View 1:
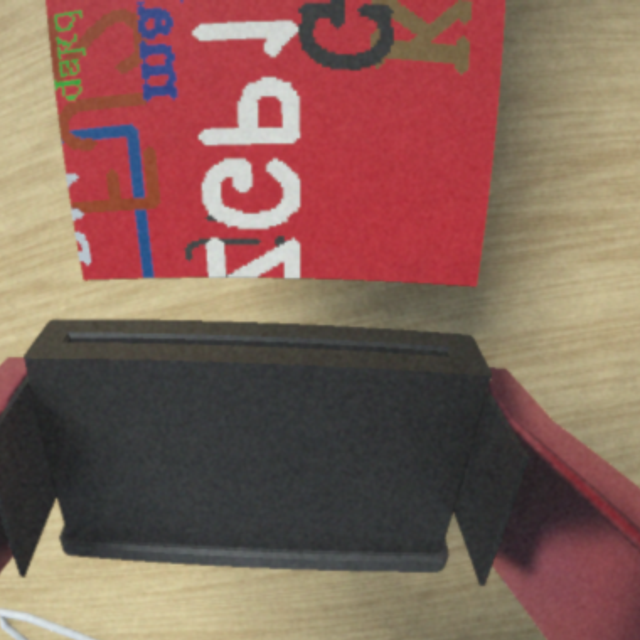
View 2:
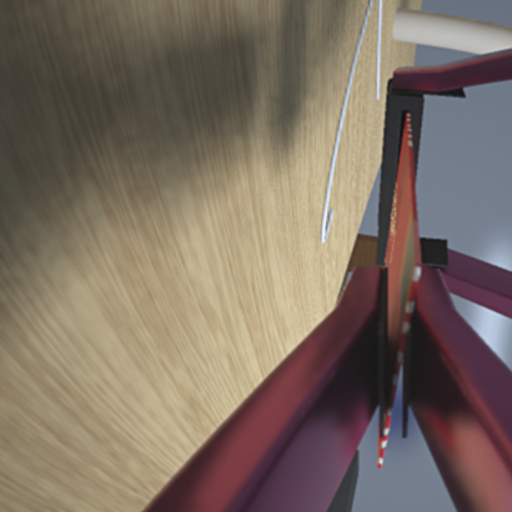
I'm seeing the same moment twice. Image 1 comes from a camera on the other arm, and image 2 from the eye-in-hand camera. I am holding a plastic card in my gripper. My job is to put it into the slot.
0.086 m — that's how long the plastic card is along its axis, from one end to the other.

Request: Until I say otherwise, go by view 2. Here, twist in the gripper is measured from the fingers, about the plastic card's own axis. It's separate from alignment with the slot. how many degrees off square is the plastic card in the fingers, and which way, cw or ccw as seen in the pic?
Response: 7° cw
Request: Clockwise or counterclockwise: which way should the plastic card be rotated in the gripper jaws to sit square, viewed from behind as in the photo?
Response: Counterclockwise
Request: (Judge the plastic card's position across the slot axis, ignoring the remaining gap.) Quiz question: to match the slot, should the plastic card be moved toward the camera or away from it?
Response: Away from it
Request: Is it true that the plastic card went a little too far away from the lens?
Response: No
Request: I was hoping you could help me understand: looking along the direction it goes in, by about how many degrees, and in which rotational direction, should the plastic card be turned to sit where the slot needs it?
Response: 3° counterclockwise
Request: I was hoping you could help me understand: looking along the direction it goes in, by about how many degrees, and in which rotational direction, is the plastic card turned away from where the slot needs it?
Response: 3° clockwise
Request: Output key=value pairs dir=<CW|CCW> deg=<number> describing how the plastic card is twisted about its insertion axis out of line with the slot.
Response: dir=CW deg=3
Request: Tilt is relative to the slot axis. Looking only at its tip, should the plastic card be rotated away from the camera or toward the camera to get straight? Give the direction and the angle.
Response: Away from the camera, 3°
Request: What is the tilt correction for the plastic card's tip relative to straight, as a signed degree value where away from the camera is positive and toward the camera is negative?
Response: +3°
